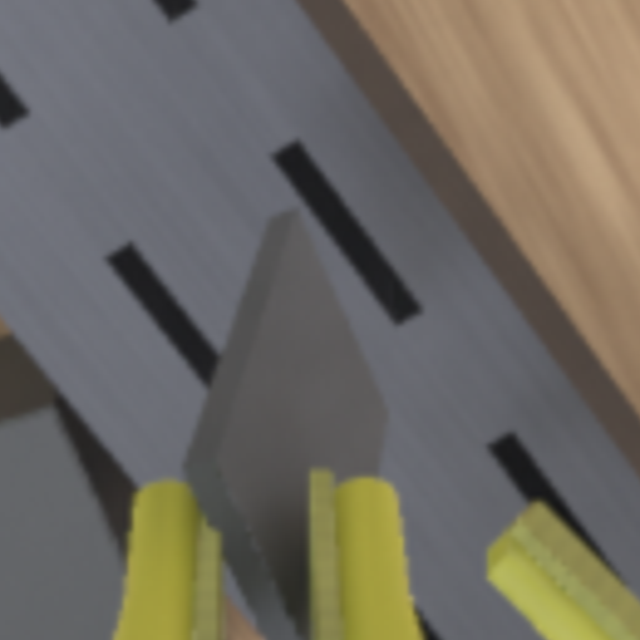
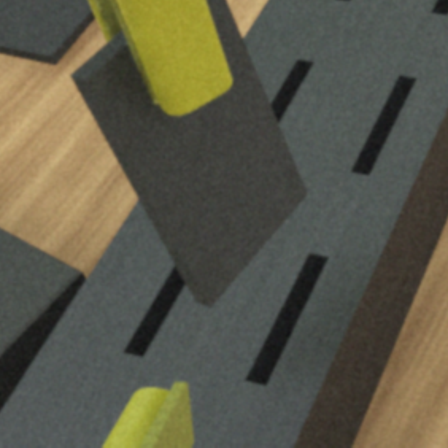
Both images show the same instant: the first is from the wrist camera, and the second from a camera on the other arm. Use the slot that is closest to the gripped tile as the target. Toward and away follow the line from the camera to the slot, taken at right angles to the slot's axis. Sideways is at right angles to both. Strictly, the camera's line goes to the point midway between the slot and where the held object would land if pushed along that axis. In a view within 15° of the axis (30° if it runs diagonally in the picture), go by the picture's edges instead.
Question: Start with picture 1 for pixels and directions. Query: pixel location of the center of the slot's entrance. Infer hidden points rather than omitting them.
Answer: (348, 234)

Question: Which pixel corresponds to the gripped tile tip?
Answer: (330, 314)

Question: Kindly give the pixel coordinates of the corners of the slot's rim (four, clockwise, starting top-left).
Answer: (268, 155), (297, 137), (425, 310), (396, 327)

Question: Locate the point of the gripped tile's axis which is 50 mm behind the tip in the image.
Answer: (261, 587)

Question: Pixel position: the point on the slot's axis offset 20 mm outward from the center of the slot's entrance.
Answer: (350, 314)

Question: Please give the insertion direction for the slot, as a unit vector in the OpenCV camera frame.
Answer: [0.01, -0.32, 0.95]

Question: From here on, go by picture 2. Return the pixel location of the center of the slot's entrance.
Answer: (288, 316)

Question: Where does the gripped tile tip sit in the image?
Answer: (254, 246)

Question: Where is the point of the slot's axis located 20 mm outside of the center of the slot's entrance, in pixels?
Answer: (261, 253)

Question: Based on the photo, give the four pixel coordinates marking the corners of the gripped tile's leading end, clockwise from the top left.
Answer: (293, 190), (308, 194), (211, 308), (196, 303)

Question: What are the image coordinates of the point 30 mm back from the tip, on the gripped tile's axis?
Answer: (194, 121)

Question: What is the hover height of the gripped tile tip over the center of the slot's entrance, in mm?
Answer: 19.9 mm

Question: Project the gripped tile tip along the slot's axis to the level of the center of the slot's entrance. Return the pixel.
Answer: (281, 309)

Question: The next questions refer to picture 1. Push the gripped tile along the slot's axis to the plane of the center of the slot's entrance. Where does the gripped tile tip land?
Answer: (329, 235)

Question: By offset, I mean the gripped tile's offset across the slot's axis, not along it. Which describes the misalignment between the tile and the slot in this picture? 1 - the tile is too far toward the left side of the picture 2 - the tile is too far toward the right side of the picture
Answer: 1

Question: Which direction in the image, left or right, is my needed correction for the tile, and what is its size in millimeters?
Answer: Right, 2.3 mm

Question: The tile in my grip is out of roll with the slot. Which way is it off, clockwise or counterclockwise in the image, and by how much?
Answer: Clockwise, by 11°.

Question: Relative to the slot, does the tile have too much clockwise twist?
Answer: Yes.

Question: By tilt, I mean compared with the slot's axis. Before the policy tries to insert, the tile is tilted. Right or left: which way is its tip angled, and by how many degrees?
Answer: Right, 7 degrees

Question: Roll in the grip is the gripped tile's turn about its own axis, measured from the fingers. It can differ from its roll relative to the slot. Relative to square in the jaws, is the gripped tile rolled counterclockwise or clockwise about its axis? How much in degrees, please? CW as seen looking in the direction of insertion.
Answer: Counterclockwise, 23°
